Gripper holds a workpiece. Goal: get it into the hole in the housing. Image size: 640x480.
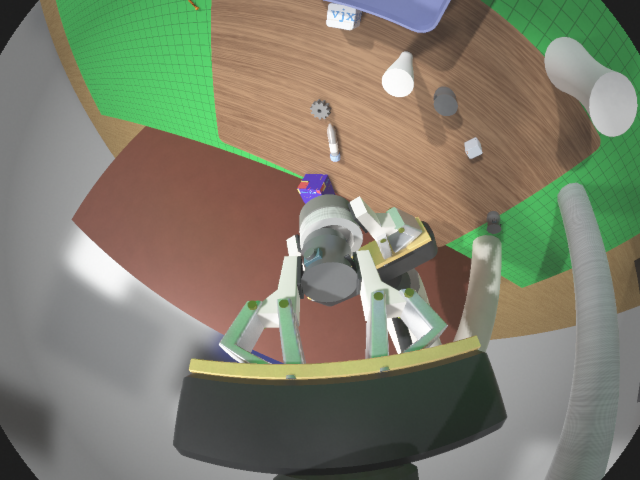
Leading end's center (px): (325, 245)
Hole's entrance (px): (331, 242)
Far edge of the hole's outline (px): (334, 257)
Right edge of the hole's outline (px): (353, 239)
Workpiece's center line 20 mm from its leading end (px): (327, 267)
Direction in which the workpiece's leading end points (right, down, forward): [-0.05, -0.59, 0.81]
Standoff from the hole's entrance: 0.002 m
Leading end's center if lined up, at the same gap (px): (332, 245)
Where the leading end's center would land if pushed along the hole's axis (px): (324, 243)
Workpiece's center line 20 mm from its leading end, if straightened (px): (328, 269)

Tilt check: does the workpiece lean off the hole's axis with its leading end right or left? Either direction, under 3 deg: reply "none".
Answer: none

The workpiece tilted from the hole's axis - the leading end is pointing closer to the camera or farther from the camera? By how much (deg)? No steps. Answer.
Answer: 7 deg farther

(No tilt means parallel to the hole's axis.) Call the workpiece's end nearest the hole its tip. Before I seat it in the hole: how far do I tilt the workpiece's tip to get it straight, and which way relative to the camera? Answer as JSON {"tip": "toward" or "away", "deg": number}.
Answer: {"tip": "toward", "deg": 7}
